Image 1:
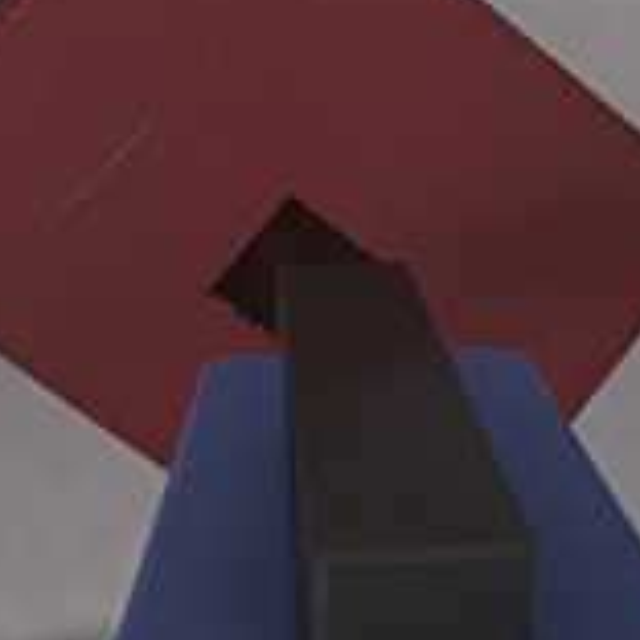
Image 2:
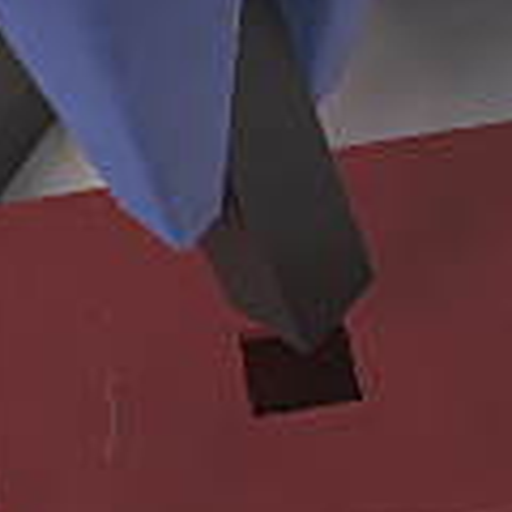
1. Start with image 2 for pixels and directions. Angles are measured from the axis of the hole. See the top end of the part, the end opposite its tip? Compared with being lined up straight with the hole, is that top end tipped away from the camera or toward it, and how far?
Toward the camera, 6 degrees.
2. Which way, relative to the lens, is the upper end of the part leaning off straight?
Toward the lens
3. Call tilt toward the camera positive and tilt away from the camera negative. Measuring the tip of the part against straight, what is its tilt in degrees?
-6°
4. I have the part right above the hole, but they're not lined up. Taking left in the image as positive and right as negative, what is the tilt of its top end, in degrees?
9°
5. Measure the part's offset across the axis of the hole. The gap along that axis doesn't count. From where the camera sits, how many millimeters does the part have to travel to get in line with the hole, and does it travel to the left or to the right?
0.9 mm, to the left
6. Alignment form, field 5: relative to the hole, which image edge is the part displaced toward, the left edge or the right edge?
Right edge
